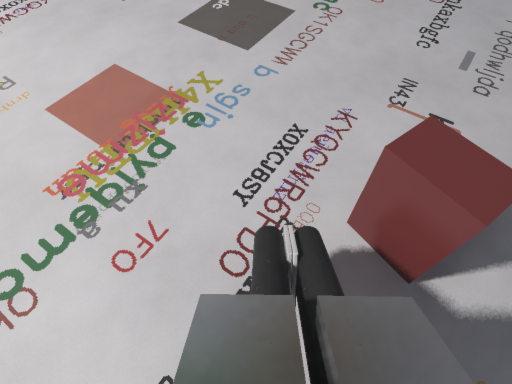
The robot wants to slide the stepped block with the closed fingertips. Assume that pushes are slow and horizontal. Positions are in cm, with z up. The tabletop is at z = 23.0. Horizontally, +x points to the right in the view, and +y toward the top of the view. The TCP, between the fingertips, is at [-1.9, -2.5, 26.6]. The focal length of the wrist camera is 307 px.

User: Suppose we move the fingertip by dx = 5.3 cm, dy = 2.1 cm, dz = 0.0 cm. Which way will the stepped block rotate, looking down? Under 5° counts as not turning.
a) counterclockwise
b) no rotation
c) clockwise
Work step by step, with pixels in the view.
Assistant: The push goes from [287, 249] to [403, 203].
In the view, it goes mostly right.
The center of mass is at [424, 204]. Projected to the push's height, it's at [434, 193].
The push's line passes through the center of mass.
Pushing right, through the center of mass, slides it with almost no turn.
Answer: b
